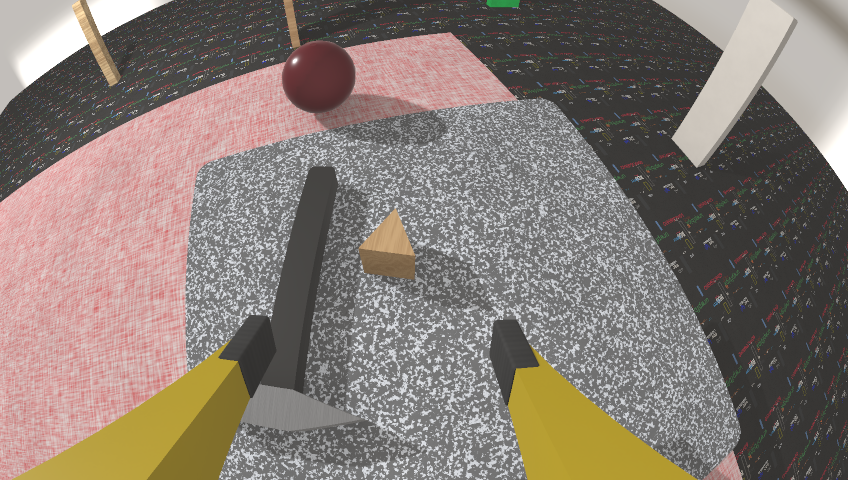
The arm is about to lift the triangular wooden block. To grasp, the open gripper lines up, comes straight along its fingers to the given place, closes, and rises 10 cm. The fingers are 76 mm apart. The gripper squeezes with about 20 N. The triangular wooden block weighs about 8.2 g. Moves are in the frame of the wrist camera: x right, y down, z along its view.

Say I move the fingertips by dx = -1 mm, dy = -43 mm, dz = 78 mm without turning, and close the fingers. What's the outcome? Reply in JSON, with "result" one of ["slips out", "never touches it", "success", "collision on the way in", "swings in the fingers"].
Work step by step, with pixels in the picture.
Open fingertips: (328, 222) and (463, 223)
Their height above the table: 31 mm
Way in: clear.
The fingers overlap it by 5 mm from their tips.
They meet a corner or a slope.
That's too steep for friction to hold.
Answer: {"result": "slips out"}

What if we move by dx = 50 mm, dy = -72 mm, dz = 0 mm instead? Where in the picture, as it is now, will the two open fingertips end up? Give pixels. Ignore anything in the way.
(415, 123) and (616, 139)

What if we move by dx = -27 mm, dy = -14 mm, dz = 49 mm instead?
(264, 278) and (415, 281)
